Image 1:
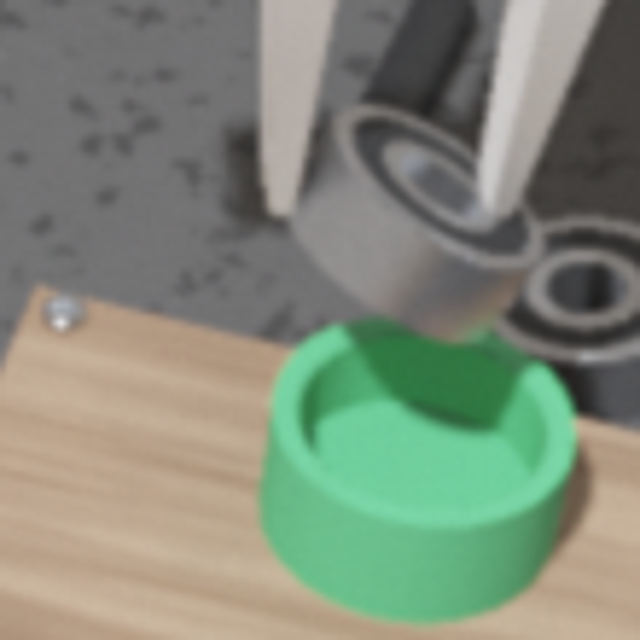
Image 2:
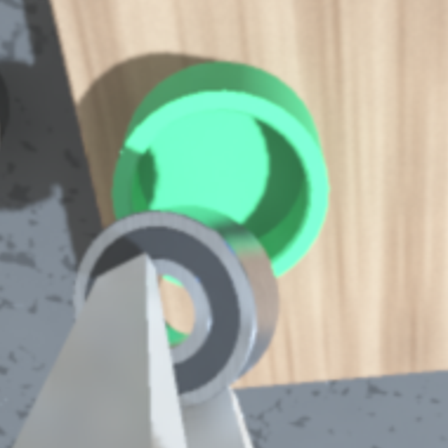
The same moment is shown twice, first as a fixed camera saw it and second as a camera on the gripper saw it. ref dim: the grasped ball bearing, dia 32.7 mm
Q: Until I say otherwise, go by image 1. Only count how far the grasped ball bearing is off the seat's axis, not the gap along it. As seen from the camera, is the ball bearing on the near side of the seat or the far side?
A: far
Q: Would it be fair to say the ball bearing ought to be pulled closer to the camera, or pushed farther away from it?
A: pulled
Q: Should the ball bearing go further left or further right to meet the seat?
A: right
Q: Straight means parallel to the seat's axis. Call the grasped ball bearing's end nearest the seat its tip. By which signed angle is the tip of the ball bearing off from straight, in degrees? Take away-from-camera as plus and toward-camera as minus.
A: -16.0°
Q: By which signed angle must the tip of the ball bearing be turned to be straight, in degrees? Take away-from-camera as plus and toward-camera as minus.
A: +16.0°
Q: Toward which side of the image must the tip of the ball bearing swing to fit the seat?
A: Right
